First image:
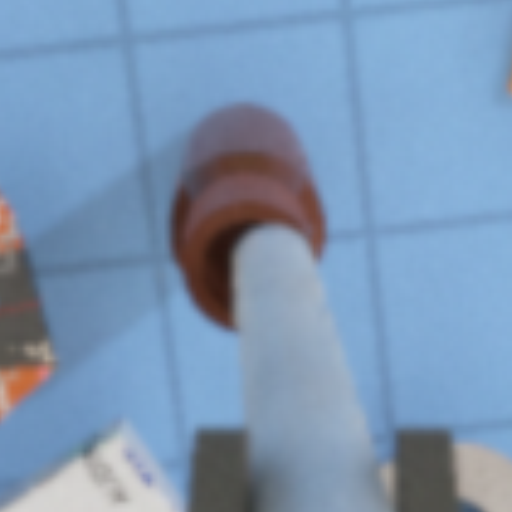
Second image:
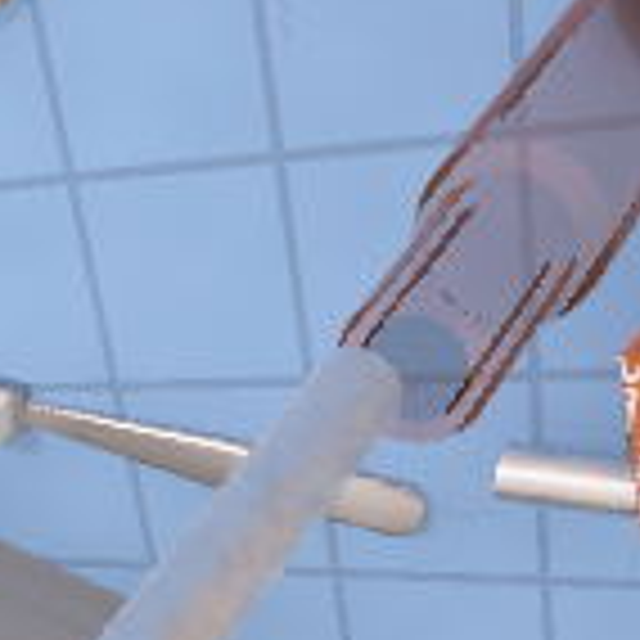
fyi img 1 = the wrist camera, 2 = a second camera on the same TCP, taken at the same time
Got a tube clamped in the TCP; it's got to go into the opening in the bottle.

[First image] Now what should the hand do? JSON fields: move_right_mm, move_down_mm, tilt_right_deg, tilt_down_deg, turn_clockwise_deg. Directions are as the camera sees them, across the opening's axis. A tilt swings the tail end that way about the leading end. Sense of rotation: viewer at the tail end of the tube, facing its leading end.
{"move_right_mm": -3.2, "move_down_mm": 2.3, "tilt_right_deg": -1, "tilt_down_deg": 0, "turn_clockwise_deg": 0}
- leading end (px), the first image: (273, 266)
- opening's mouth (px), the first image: (249, 268)
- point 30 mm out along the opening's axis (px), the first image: (251, 309)
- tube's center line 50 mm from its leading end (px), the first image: (288, 342)
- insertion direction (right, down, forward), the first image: [-0.04, -0.28, 0.96]
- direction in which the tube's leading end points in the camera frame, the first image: [-0.05, -0.27, 0.96]
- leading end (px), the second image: (356, 392)
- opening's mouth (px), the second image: (413, 369)
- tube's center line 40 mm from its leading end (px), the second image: (207, 584)
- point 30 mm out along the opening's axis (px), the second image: (314, 505)
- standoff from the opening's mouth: 11.8 mm
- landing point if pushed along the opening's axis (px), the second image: (394, 342)
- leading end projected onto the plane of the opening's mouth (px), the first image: (272, 251)
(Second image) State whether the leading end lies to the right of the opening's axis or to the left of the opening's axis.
left
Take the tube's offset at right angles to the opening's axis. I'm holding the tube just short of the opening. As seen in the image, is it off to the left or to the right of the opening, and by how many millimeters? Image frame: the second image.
To the left, 3.7 mm
